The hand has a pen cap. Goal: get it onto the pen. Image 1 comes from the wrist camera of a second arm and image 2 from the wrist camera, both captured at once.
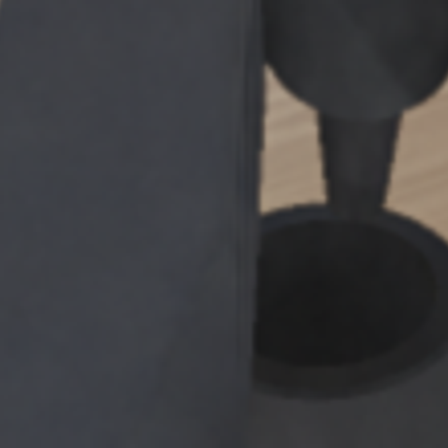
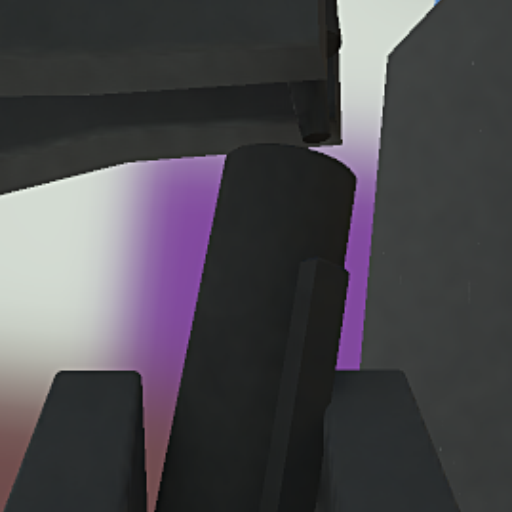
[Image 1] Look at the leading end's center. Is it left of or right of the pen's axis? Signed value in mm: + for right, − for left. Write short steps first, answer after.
Leading end at (324, 289), pen at (356, 195)
Gap along the axis ≈ 2.5 mm
Pushed straight on, it lands at (325, 255)
Its miss has a component of 29.0 px left
Scale that way ≈ 20.54 px/mm
Offset = 29.0 / 20.54 = 1.4 mm
Final answer: -1.4
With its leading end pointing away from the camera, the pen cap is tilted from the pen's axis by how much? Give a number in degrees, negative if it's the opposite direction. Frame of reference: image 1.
18
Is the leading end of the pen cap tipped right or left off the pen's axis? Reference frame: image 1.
left
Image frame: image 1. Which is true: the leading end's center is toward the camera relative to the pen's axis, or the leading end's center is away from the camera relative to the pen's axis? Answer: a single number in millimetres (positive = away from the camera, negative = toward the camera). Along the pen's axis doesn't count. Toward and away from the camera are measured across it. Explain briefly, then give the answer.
Image 1: leading end at (324, 289), pen at (356, 195)
Image 2: leading end at (290, 169), pen at (316, 138)
Let g be the gap along the axis, d the offset away from image 1's camera, and s the offset to the right in image 1
s ≈ -1.4 mm
In image 1 it looks 4.3 mm out along the axis: 0.62 g - 0.79 d - 0.01 s = 4.3
In image 2 it looks 2.9 mm out along the axis: 0.93 g - 0.02 d - 0.36 s = 2.9
Solving: g = 2.5 mm, d = -3.5 mm
Final answer: -3.5
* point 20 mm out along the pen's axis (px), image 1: (347, 446)
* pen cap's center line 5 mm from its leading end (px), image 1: (327, 380)
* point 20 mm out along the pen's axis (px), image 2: (348, 319)
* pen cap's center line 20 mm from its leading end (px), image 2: (259, 349)
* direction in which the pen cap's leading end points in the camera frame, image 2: [0.19, -0.91, 0.37]
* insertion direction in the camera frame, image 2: [-0.12, -0.91, 0.39]
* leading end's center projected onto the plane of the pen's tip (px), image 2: (287, 148)
